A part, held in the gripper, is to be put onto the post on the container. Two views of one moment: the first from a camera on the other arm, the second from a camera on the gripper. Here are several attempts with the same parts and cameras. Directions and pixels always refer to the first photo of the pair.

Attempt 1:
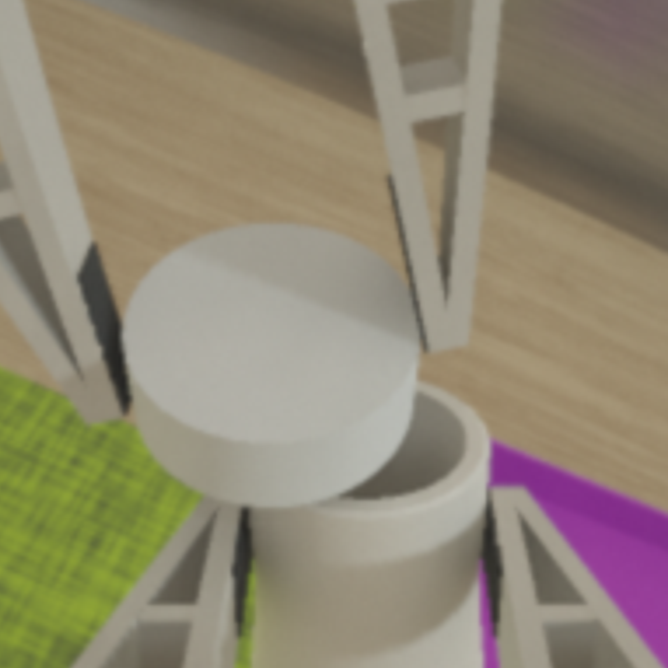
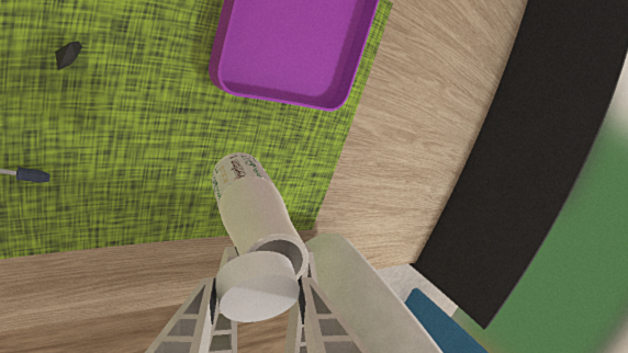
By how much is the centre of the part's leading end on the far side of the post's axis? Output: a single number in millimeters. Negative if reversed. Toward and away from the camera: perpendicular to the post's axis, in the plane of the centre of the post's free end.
-0.4

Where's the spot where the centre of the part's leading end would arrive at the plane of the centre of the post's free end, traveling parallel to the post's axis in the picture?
(275, 441)

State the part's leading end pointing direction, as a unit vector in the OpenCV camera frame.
[-0.05, 0.61, 0.79]

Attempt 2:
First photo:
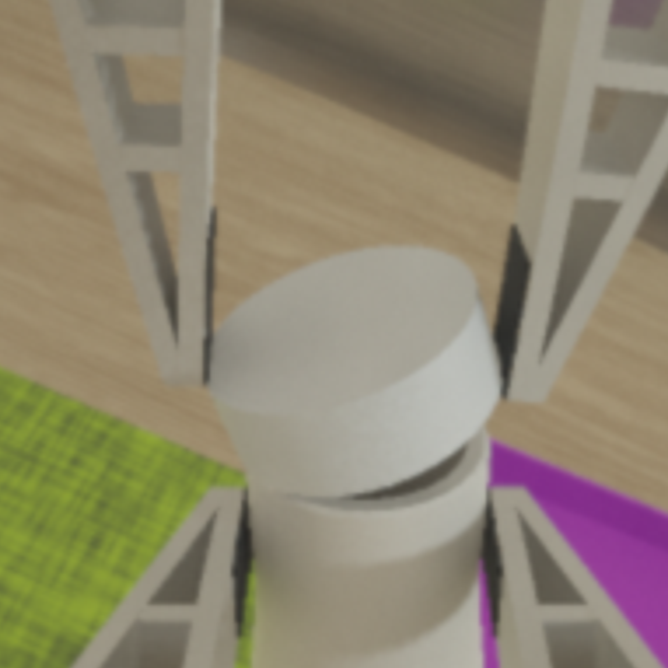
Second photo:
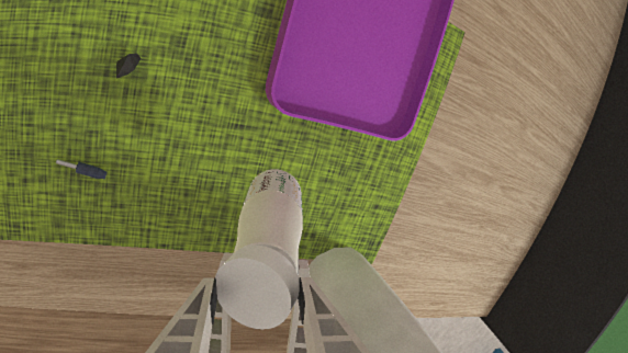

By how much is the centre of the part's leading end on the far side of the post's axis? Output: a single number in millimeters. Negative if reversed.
-0.2

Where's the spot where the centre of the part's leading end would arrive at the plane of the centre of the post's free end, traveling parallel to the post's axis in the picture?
(367, 438)

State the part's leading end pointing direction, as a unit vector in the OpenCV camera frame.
[0.29, 0.77, 0.57]

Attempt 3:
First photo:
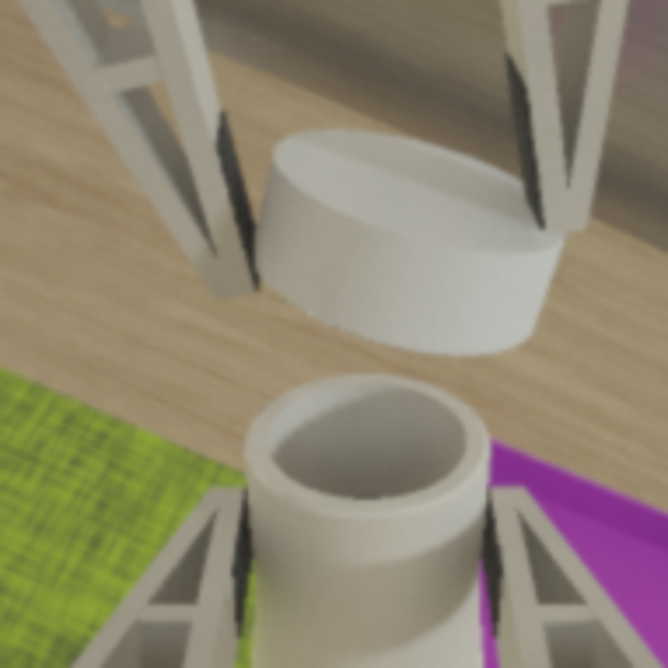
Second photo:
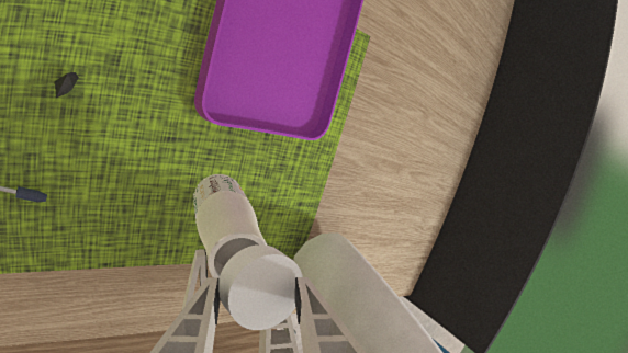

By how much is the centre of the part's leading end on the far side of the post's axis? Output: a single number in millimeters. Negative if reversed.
0.9

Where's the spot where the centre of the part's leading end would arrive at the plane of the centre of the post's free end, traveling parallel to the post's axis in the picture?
(392, 433)

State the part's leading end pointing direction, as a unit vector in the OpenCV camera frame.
[-0.24, 0.83, 0.50]

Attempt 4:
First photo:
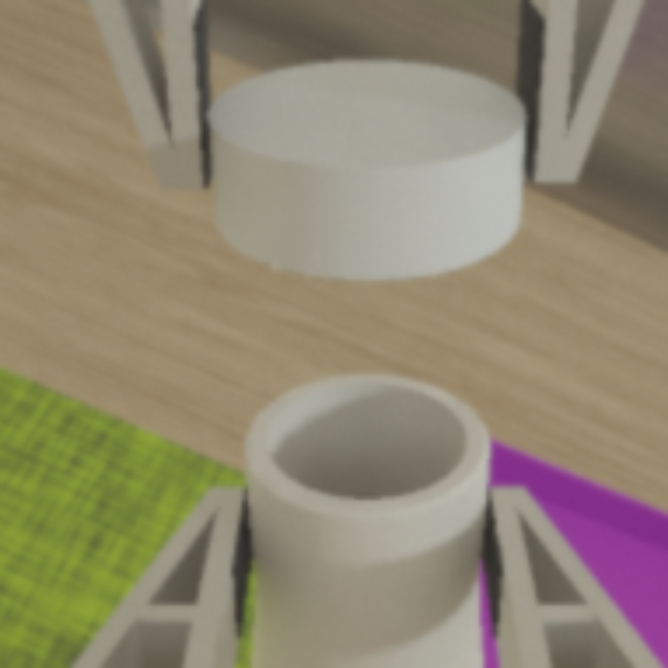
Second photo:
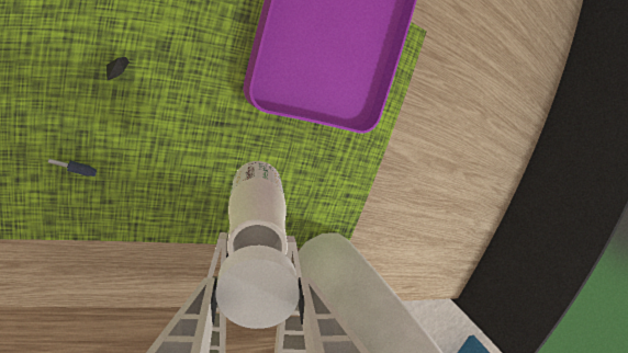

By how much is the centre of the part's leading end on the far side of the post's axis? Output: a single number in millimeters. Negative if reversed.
0.0

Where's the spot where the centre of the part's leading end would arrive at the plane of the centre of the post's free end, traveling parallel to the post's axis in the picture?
(367, 437)

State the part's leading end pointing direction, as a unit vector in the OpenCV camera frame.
[0.00, 0.82, 0.57]

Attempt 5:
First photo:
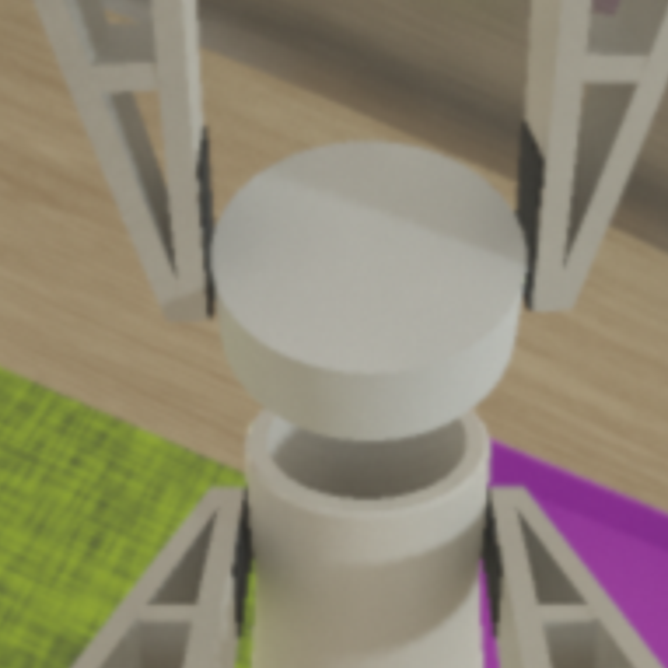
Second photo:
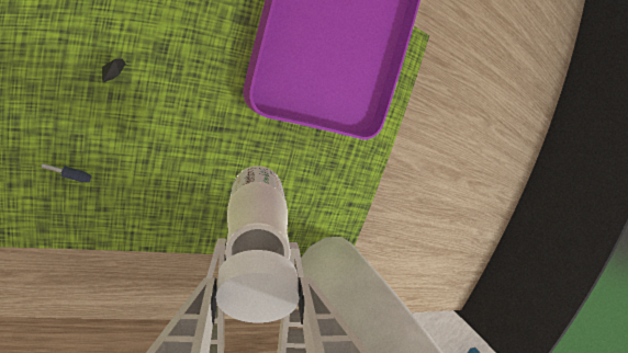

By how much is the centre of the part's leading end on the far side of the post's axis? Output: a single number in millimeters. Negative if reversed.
-2.1

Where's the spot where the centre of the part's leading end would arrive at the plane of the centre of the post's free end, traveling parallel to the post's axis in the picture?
(367, 447)

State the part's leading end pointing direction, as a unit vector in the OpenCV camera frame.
[-0.01, 0.56, 0.83]
